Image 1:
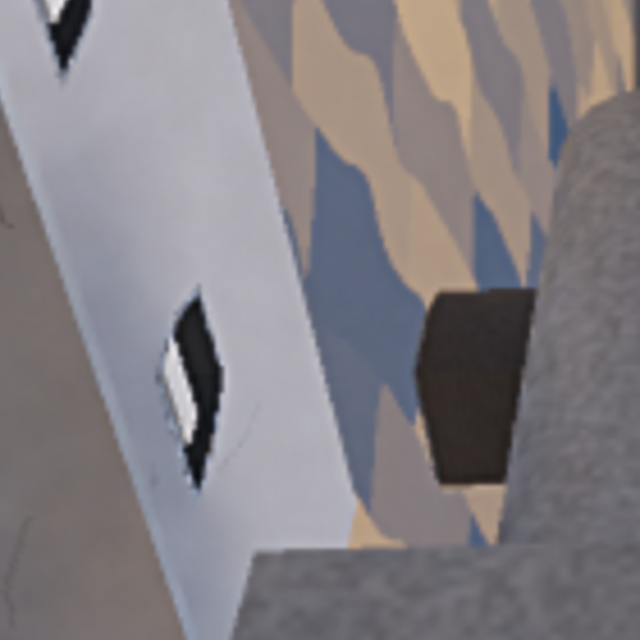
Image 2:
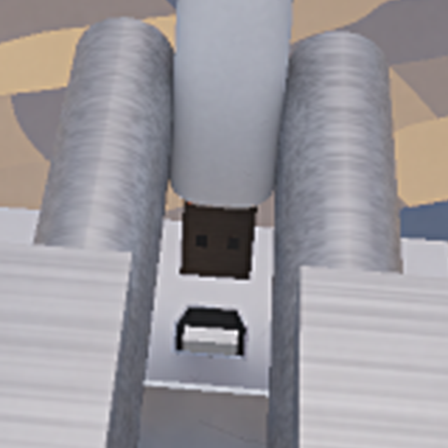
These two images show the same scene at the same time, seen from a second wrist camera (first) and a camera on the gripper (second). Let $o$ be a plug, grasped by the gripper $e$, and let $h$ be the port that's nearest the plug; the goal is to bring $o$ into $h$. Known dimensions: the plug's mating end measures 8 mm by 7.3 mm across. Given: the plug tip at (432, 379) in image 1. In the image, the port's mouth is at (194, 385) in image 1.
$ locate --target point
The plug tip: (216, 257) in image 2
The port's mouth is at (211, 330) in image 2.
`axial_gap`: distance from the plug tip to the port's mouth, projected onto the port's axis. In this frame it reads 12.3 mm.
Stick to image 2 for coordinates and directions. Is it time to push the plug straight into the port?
Yes. It's lined up and straight, so guide it straight in.
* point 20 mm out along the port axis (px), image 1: (584, 373)
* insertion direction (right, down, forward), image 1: [-1.00, 0.03, 0.03]
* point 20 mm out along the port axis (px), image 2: (220, 205)
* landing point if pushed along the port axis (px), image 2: (210, 331)
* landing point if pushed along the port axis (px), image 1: (193, 386)
